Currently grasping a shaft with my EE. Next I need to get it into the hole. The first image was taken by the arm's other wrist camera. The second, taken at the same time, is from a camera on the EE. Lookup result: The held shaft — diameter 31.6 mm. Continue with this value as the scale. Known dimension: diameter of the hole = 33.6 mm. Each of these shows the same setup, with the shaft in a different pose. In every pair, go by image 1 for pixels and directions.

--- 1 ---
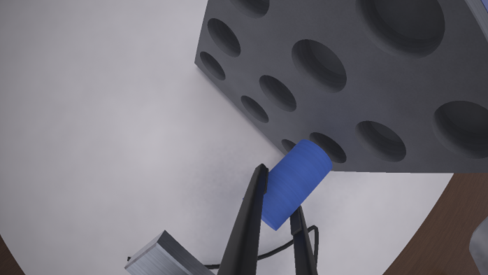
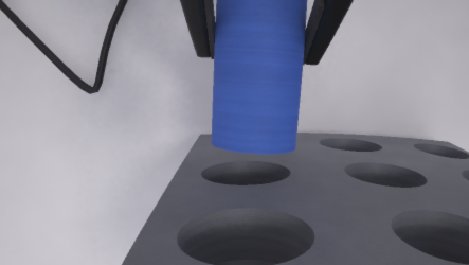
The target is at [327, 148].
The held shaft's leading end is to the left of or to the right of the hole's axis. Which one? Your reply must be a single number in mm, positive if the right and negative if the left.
-3.9
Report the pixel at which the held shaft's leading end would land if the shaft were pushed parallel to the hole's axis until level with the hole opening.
[323, 145]

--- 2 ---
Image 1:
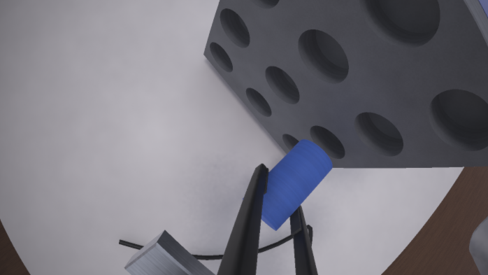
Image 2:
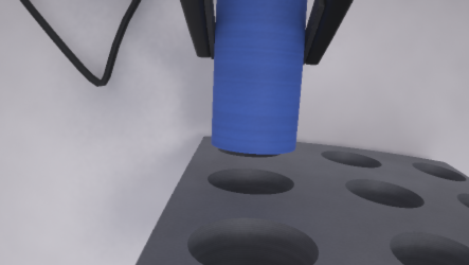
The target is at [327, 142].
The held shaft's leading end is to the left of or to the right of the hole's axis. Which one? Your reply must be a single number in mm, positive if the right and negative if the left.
0.0
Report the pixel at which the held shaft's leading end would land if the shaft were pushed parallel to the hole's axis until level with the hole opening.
[327, 142]

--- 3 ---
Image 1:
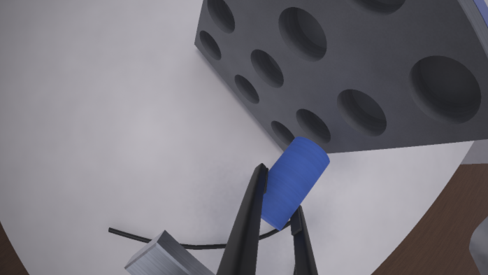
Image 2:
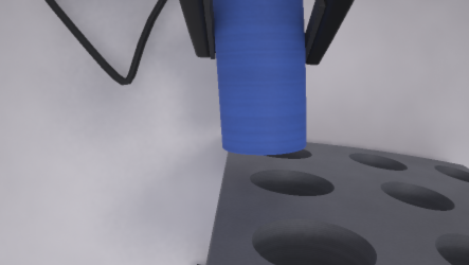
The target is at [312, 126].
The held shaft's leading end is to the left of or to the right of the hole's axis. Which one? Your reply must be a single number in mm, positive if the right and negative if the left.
12.1
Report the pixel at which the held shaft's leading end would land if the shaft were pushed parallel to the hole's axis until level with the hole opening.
[323, 138]

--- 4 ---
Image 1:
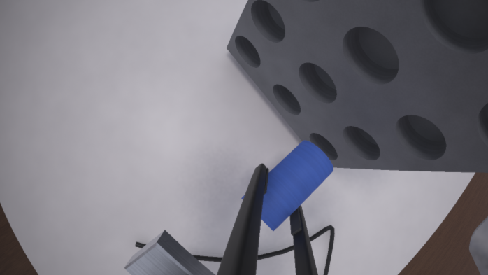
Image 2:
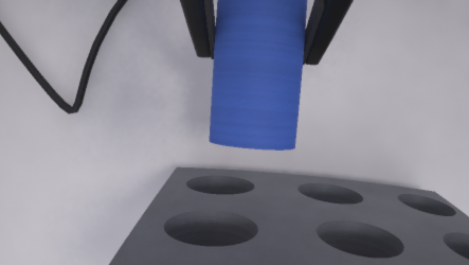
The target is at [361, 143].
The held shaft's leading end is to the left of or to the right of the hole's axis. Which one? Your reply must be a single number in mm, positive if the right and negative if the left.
-17.7
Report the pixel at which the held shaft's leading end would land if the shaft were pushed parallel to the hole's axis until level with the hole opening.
[340, 132]
